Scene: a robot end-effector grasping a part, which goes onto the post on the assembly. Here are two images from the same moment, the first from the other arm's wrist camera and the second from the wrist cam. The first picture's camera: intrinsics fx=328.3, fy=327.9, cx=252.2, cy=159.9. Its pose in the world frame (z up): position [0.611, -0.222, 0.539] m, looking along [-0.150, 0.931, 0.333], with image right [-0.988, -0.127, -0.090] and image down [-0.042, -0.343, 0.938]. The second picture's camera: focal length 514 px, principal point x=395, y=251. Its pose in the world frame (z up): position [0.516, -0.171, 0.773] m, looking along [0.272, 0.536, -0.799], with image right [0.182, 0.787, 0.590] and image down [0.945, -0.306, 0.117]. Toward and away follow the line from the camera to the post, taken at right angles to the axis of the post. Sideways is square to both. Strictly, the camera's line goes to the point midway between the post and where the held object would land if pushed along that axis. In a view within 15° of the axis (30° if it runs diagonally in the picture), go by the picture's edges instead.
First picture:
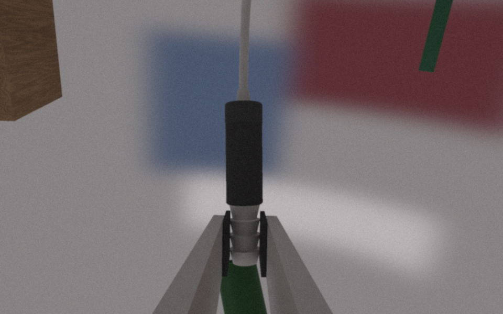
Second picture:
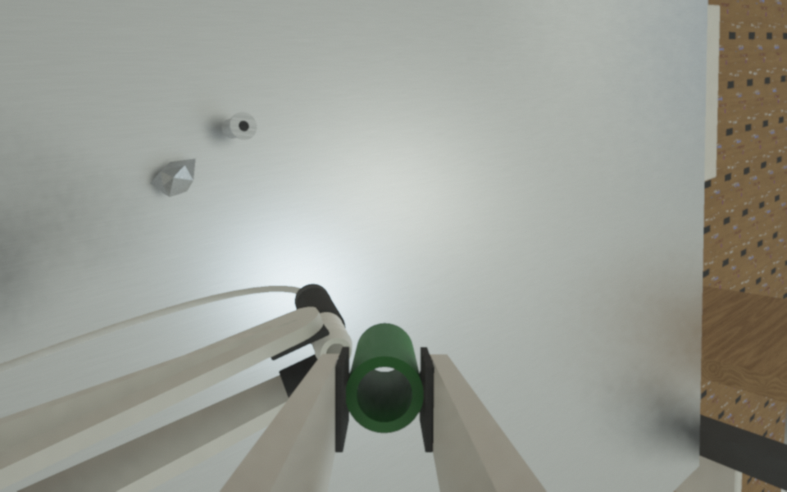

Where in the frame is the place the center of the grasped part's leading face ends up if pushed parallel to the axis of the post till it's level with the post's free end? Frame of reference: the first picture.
x=234, y=252
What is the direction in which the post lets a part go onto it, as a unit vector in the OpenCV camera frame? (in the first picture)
[-0.01, -1.00, 0.00]
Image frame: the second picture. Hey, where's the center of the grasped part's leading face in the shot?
x=384, y=351
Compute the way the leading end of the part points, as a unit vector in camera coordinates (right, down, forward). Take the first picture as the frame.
[-0.22, -0.96, 0.19]
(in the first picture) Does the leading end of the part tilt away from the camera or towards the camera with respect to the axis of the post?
Away
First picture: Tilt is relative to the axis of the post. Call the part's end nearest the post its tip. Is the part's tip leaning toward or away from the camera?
It's leaning away from the camera.
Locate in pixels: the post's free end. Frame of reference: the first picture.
x=245, y=262
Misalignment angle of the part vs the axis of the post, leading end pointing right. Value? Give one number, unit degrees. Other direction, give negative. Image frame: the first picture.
-12
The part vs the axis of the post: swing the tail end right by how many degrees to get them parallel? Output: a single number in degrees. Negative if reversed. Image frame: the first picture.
-12
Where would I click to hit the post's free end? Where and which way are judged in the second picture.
x=336, y=352
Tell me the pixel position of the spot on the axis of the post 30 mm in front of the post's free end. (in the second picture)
x=353, y=391
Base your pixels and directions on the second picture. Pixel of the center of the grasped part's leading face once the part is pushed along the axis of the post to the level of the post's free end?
x=382, y=347
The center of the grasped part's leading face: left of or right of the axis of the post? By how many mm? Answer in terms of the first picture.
5 mm left
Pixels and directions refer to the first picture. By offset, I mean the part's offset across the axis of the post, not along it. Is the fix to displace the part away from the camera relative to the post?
No
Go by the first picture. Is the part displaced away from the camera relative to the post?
Yes
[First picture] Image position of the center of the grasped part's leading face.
x=235, y=260
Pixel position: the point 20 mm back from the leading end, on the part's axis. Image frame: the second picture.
x=384, y=367
